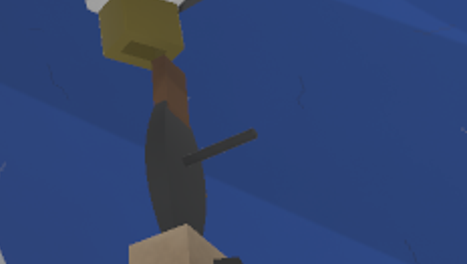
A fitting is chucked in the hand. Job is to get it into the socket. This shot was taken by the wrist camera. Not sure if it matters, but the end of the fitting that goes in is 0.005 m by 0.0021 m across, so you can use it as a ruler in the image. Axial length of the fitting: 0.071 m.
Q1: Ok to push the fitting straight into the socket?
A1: No. Tilt the fitting's tail end 4° to the right and 6° further from the camera, pivoting on its tip. Twist it 24° anticlockwise, as seen from its tail end. Shift the fitting 2.9 mm to the left and 2.2 mm nearer to the camera. Then slide it straight in.
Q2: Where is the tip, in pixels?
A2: [168, 67]
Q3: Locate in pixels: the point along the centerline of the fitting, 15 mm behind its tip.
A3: [174, 158]
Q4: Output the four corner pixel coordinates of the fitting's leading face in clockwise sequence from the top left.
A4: [151, 60], [164, 53], [185, 74], [172, 80]
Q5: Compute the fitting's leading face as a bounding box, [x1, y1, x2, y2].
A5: [151, 53, 185, 80]
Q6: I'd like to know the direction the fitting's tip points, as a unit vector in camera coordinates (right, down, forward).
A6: [0.05, -0.72, 0.69]
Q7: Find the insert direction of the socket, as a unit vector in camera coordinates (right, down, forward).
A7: [-0.04, -0.79, 0.62]
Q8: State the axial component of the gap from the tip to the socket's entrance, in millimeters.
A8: 1.4
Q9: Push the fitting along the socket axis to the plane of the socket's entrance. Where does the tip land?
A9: [167, 58]
